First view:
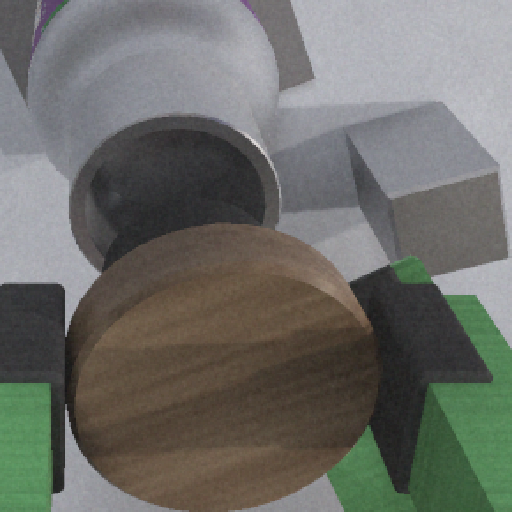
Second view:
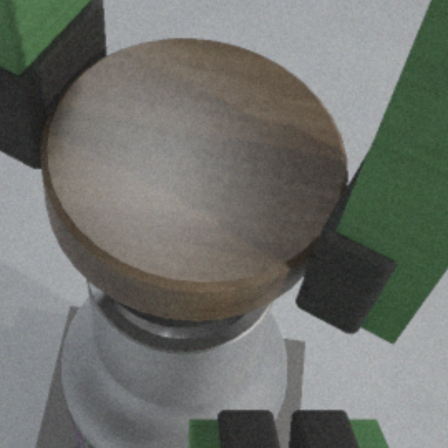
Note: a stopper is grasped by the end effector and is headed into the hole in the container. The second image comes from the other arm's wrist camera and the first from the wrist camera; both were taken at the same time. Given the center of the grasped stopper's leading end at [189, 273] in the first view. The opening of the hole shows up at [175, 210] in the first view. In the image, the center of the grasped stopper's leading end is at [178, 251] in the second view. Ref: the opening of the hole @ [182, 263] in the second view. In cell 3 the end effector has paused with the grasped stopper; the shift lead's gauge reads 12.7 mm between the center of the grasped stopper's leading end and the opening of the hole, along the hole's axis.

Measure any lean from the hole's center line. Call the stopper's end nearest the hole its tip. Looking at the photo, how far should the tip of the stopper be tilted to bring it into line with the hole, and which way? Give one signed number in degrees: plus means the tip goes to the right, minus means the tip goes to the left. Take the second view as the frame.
3°

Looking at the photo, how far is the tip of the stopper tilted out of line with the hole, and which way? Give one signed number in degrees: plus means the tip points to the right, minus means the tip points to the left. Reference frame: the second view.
-3°

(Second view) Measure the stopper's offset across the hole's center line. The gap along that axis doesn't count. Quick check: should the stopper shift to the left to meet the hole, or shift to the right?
It should shift to the right.

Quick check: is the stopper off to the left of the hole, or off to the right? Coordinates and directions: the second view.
It's off to the left.
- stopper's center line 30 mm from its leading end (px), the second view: [196, 150]
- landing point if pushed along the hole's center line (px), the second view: [175, 284]

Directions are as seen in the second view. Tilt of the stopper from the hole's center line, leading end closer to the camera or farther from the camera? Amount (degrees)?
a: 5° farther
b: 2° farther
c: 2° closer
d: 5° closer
b

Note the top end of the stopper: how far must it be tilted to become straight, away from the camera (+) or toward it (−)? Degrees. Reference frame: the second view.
2°
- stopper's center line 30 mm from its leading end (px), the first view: [226, 398]
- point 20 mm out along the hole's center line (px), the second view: [187, 206]
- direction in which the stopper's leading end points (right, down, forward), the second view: [-0.07, 0.46, 0.88]

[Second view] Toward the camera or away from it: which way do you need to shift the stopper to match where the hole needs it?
Away

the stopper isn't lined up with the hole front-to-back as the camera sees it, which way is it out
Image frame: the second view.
forward, toward the camera
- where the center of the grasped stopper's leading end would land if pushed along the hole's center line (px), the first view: [181, 233]

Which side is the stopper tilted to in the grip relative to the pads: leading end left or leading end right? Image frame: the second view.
left
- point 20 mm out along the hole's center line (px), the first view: [187, 274]

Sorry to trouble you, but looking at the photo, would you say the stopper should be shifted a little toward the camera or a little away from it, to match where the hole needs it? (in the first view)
toward
